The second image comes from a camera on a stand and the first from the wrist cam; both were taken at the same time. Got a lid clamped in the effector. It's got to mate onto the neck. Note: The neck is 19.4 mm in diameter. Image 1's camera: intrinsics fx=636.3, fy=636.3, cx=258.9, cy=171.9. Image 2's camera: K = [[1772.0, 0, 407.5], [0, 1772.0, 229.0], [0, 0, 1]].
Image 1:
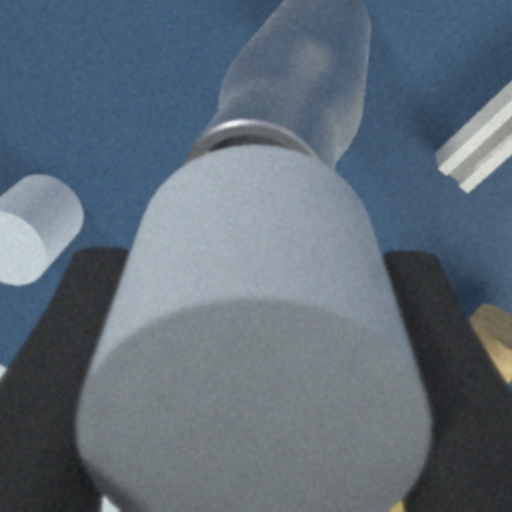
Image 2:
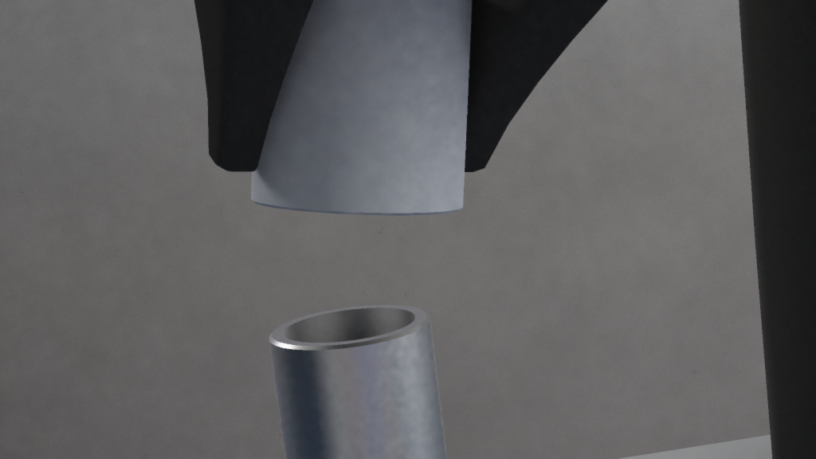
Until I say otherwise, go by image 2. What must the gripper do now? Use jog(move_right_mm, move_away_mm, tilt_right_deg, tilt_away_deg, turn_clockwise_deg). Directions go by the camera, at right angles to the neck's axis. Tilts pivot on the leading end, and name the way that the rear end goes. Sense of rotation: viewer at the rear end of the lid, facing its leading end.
jog(-2.7, -1.3, -9, -4, 0)
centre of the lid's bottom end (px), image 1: (256,252)
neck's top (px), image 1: (252,192)
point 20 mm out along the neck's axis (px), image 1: (215,280)
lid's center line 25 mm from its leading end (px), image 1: (253,438)
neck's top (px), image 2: (349,324)
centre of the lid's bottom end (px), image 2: (357,204)
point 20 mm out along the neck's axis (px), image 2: (327,159)
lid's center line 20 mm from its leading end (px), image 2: (363,34)
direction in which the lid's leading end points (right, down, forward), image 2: [-0.04, 0.99, 0.10]
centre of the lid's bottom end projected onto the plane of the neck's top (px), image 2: (371,319)
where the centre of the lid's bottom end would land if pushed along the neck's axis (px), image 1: (276,194)
